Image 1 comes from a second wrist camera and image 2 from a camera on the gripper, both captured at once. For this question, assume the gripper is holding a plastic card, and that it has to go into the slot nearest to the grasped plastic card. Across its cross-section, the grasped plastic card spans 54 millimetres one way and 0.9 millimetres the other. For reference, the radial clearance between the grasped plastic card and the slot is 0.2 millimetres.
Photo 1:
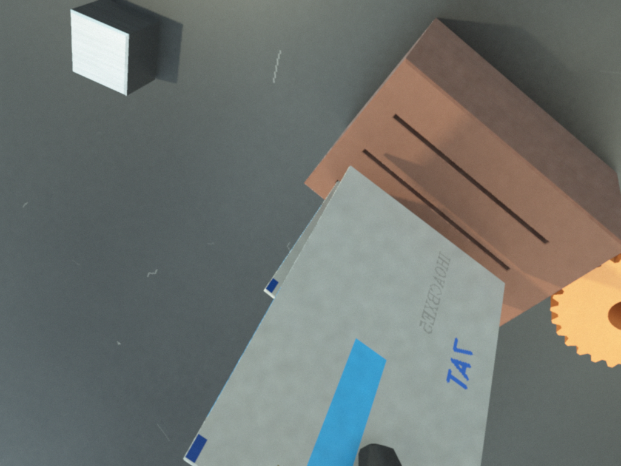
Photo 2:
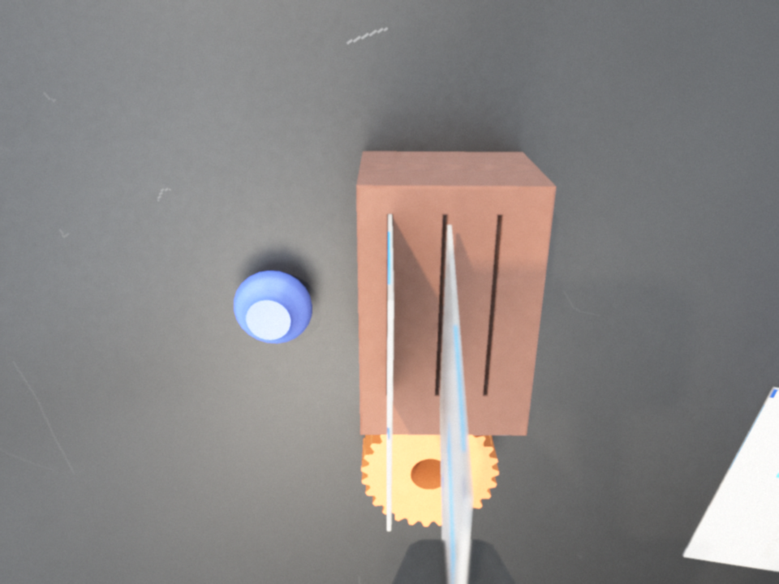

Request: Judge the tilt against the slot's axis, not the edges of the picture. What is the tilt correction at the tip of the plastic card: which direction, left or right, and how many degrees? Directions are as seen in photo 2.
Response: Left, 4°
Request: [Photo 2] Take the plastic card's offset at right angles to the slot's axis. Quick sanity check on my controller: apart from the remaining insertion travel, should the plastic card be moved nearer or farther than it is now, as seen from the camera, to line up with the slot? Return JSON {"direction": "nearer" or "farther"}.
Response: {"direction": "farther"}
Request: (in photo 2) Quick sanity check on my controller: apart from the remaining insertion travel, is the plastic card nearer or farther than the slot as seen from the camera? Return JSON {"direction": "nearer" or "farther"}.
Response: {"direction": "nearer"}
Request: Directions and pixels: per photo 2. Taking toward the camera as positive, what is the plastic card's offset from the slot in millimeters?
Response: 1.0 mm
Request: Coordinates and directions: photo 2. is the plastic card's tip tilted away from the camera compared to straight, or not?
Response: no
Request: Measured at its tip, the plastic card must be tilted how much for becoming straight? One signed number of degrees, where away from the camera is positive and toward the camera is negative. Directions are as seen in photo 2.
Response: +2°
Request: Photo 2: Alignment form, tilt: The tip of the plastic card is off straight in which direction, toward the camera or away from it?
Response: The tip is off straight by 2° toward the camera.
